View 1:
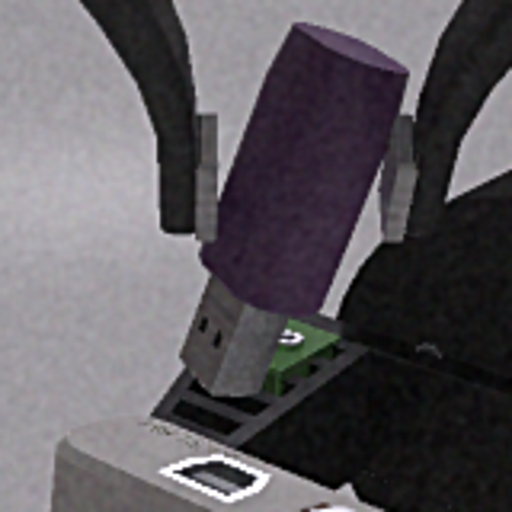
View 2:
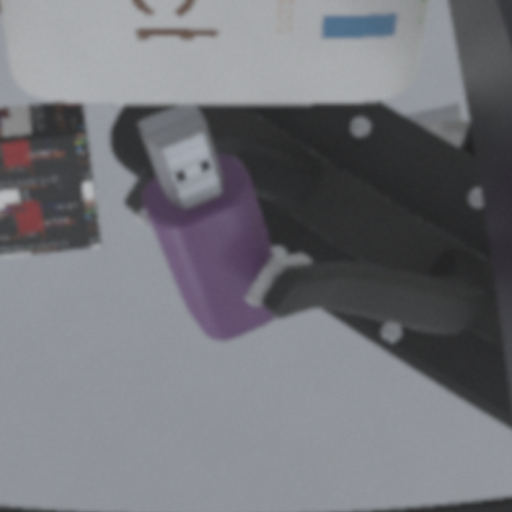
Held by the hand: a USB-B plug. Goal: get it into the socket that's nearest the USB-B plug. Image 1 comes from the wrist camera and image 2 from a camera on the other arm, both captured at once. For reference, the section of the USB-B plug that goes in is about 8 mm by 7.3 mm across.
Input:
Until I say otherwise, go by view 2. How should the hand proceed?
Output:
Tilt the USB-B plug's back end 13° left and 6° away from the camera, pivoting on its tip. Roll it 22° counterclockwise, as seen from its back end. Shift the USB-B plug 2 mm right. Then guide it straight in.
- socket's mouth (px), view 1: x=219, y=476
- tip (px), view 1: x=220, y=379
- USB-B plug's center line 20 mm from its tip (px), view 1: x=283, y=220
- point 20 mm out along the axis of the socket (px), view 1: x=241, y=310
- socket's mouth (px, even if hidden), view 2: x=184, y=61
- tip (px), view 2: x=173, y=124
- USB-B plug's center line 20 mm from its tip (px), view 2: x=208, y=225
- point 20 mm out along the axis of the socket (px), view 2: x=187, y=167
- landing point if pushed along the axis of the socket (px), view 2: x=171, y=61
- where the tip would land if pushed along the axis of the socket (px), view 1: x=208, y=471
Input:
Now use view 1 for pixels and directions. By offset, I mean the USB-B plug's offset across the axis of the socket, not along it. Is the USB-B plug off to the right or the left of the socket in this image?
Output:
The left
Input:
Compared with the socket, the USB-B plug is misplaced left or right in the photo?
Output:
Left
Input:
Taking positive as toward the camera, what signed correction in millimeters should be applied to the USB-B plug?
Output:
+1 mm
